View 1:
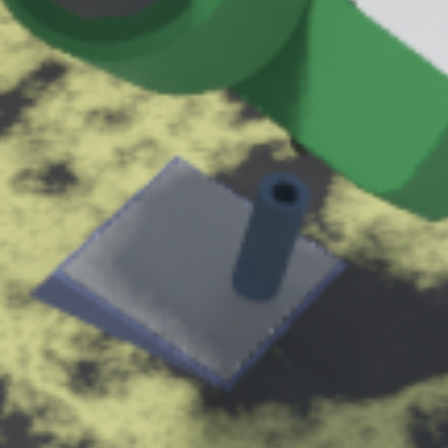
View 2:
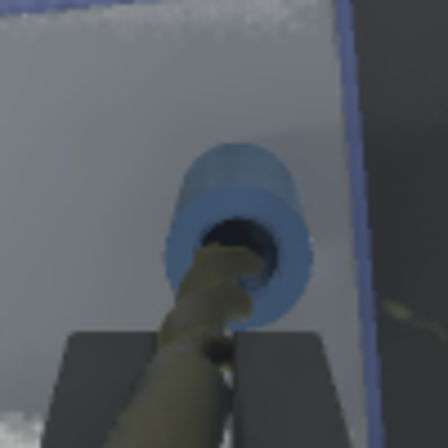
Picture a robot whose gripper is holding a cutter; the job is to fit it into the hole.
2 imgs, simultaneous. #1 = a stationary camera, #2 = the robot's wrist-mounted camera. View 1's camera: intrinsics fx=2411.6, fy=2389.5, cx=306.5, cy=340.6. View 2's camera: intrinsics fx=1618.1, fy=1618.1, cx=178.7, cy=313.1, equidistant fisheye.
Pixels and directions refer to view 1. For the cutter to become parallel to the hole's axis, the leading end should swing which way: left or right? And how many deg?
Unclear from this view: probably between 48° left and 15° right. I'd look again from closer, or from another side.

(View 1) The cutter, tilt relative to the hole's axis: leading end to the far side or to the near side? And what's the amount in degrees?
Hard to tell from this view: probably between 10° to the near side and 53° to the far side. I'd look again from closer, or from another side.

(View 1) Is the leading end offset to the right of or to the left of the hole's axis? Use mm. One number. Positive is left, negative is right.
-0.1

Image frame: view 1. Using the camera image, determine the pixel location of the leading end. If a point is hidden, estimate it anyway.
[298, 150]

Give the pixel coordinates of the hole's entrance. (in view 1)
[284, 191]

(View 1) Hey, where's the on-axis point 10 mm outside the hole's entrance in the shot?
[292, 167]

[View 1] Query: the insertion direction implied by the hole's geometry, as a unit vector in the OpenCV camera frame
[-0.22, 0.61, 0.76]

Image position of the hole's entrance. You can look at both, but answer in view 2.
[238, 258]

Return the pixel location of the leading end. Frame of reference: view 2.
[228, 262]

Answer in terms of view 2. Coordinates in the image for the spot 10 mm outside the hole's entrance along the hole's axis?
[238, 277]

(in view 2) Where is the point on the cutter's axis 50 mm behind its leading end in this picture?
[170, 432]

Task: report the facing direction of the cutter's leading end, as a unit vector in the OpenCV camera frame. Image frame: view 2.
[0.10, -0.22, 0.97]

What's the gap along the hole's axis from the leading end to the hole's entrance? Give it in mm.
14.6 mm

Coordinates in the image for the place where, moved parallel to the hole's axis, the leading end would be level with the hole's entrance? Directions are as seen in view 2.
[229, 235]

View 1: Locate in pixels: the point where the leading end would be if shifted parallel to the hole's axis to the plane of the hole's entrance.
[287, 186]

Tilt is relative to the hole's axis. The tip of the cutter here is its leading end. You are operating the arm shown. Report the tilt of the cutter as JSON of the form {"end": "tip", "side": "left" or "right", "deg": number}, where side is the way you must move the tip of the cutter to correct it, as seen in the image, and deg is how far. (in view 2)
{"end": "tip", "side": "left", "deg": 3}

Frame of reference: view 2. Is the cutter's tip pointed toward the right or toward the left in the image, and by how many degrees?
Toward the right, 3°
